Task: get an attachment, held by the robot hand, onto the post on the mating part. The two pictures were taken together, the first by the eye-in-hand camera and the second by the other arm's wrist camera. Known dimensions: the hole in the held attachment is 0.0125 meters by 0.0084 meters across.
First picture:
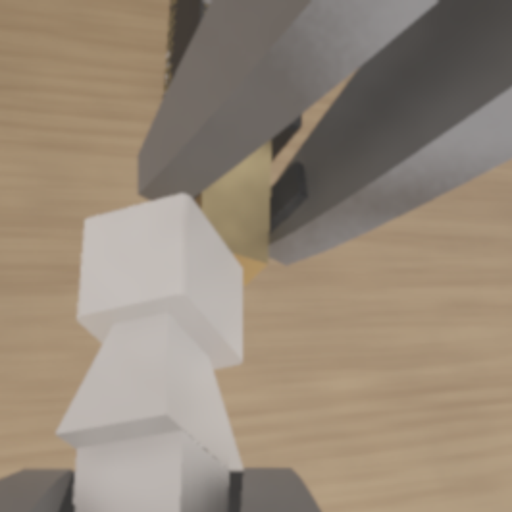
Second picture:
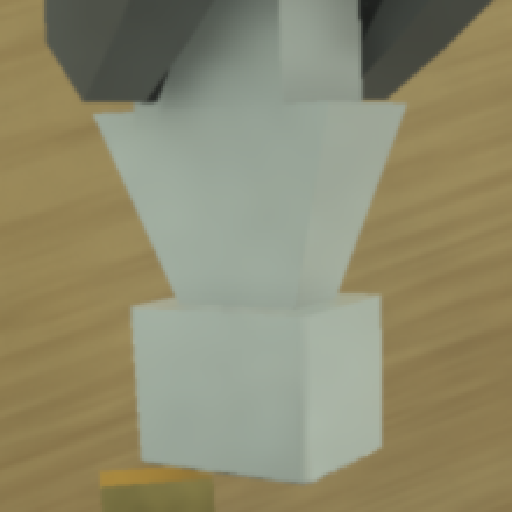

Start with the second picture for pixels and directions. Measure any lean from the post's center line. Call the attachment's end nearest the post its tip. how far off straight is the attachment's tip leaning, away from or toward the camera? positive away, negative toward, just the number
+3.2°
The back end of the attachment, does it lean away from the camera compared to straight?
No
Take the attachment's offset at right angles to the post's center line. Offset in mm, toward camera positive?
3.1 mm
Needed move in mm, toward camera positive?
-3.1 mm
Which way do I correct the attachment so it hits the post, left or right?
left
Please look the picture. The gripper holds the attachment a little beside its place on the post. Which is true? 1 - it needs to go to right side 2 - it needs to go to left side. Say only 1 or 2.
2
